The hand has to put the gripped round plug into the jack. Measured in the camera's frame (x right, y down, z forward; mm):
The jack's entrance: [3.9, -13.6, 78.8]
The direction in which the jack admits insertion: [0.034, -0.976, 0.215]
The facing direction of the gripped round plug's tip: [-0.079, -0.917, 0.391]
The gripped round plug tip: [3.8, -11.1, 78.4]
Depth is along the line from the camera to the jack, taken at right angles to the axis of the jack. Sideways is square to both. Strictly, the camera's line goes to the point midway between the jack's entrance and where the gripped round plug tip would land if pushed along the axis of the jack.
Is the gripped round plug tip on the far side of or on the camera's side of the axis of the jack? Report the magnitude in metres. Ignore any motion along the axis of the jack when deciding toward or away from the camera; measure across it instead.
far side, 0.0002 m
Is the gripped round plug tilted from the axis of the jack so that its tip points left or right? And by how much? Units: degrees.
left, 7°
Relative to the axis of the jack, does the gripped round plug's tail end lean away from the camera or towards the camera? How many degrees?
towards, 10°
